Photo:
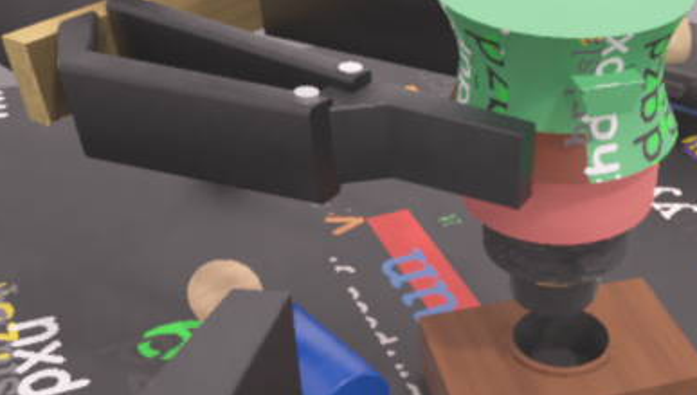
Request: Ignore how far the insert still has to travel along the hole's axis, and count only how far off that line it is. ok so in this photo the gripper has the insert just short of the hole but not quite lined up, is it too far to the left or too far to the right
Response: too far to the left

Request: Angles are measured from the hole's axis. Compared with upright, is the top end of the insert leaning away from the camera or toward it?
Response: toward

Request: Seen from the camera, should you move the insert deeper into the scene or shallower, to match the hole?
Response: Shallower

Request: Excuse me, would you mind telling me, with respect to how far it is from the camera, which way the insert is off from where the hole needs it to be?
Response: Too far from the camera
